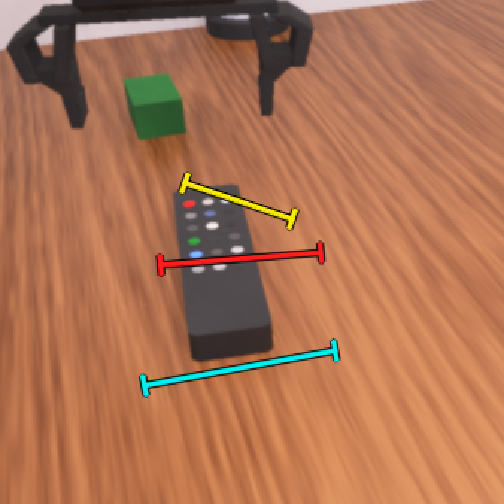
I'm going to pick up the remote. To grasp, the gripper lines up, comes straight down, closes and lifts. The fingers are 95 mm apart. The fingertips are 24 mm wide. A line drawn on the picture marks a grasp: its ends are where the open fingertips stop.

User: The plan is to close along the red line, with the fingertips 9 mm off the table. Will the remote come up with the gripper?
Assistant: Yes.
